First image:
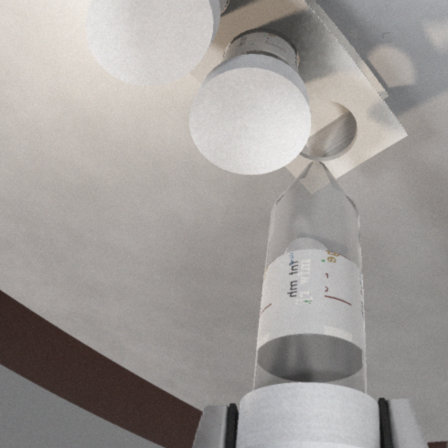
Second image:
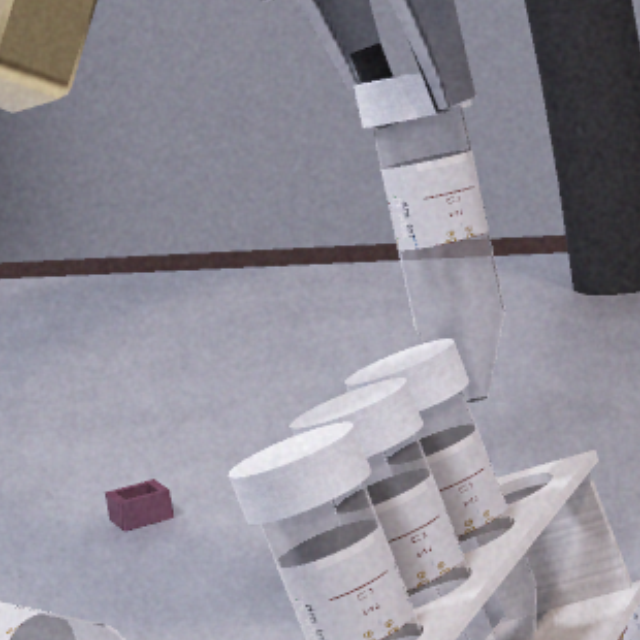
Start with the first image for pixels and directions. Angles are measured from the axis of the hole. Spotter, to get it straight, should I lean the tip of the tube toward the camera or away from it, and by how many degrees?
Away from the camera, 8°

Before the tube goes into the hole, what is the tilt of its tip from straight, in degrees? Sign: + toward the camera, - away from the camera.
+8°

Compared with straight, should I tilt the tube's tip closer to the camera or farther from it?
Farther from the camera.

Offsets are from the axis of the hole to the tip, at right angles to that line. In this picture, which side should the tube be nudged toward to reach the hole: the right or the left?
It should be nudged toward the right.

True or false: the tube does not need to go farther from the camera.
False

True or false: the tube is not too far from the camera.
True

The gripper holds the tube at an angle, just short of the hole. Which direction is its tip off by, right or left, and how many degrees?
Right, 4 degrees

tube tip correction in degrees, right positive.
-4

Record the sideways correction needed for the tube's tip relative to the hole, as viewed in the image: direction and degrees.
Left, 4°
